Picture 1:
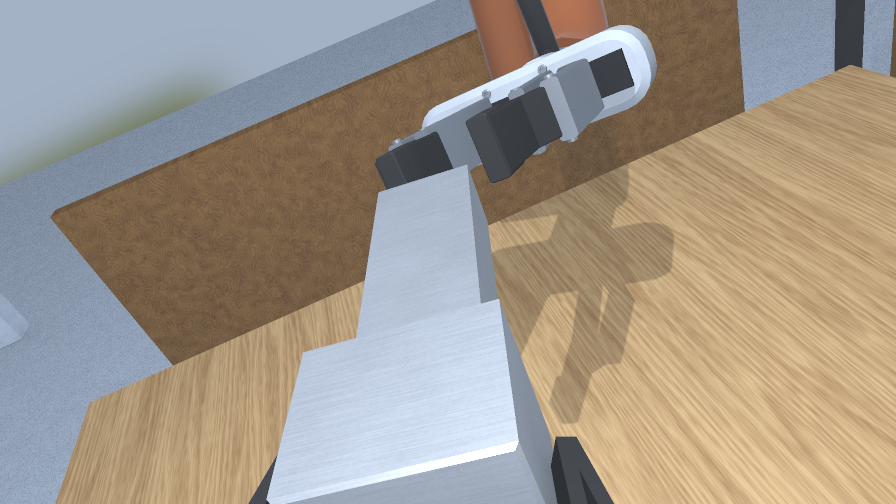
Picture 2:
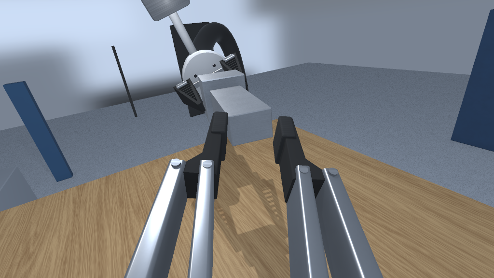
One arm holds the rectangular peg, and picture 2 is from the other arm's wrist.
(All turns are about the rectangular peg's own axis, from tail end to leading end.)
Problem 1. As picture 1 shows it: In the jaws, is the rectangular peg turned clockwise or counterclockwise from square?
Counterclockwise
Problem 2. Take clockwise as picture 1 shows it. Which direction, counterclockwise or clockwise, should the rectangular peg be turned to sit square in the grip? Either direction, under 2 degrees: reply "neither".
Clockwise
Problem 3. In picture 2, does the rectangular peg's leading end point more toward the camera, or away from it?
Toward
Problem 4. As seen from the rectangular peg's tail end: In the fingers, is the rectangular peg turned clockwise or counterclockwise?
Counterclockwise
